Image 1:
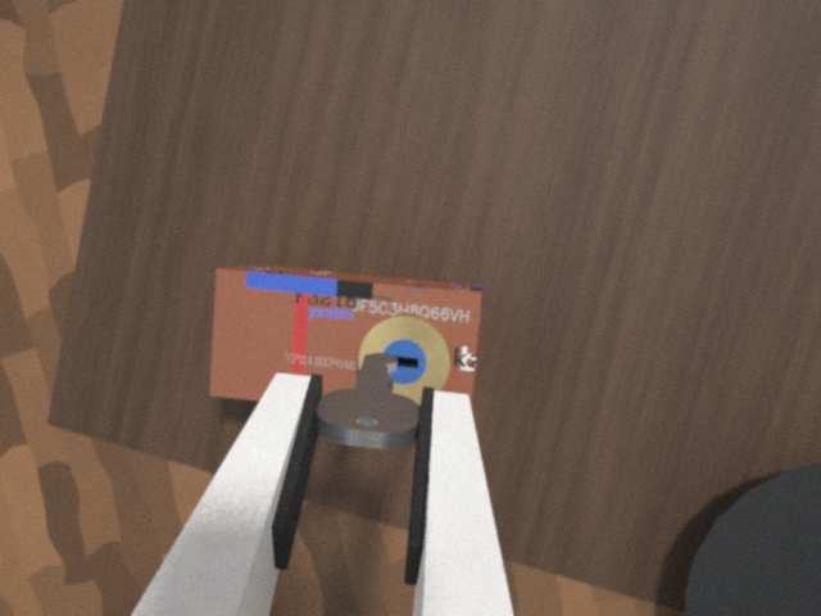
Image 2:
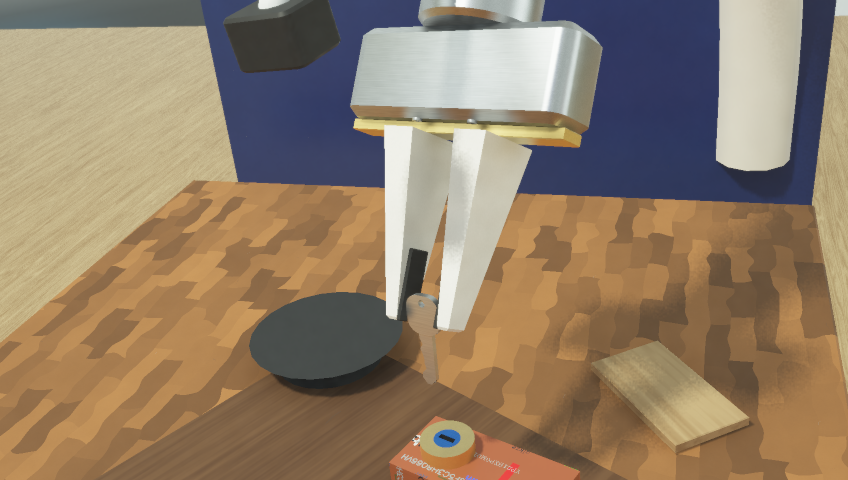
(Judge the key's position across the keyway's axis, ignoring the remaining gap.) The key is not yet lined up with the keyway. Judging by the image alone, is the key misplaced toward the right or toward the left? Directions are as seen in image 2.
Toward the left
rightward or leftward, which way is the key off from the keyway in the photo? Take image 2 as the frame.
leftward
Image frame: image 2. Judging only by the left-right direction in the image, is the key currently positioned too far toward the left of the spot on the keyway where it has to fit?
Yes
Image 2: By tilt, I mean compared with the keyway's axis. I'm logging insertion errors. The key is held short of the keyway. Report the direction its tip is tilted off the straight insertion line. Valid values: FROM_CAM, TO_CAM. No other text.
TO_CAM
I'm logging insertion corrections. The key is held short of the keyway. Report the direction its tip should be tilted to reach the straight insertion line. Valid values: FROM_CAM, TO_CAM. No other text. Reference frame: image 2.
FROM_CAM
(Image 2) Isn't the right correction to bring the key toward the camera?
No
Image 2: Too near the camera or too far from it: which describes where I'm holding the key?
Too near the camera.
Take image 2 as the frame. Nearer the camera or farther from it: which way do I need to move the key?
Farther from it.
